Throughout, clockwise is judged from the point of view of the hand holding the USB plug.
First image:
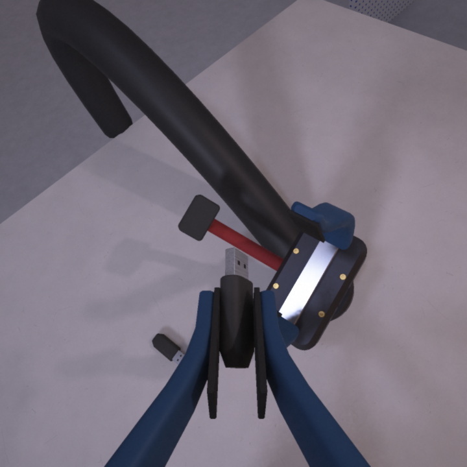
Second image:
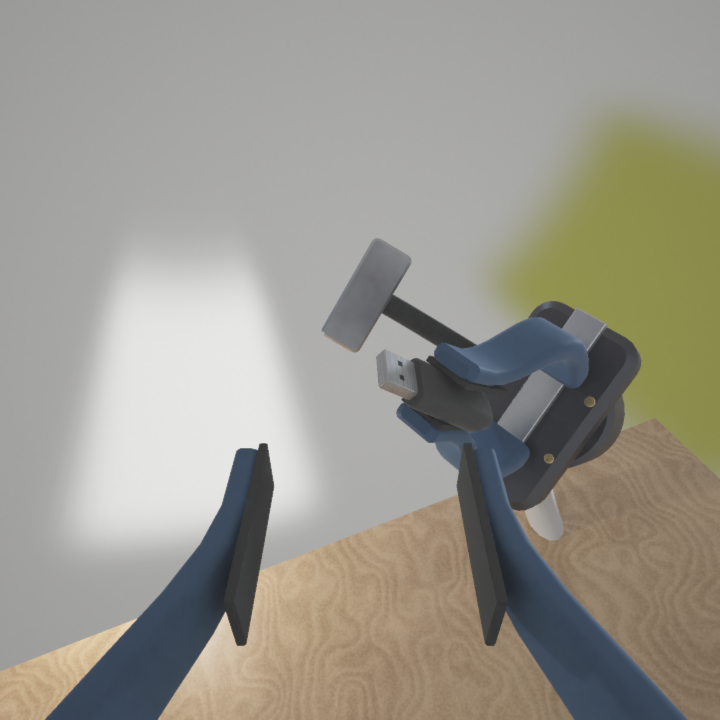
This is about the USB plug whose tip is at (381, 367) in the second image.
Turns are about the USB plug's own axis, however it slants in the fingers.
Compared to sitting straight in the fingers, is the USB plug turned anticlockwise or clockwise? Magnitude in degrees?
anticlockwise, 29°
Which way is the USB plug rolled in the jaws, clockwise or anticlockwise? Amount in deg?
anticlockwise, 29°
